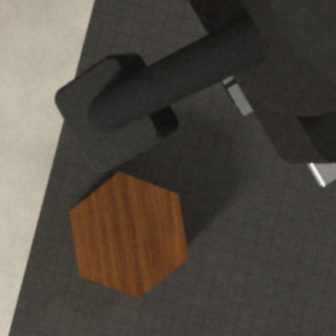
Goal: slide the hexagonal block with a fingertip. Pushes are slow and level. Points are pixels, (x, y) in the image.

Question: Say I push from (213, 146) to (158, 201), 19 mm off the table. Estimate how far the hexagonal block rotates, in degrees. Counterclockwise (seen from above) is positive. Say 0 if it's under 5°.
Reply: 0
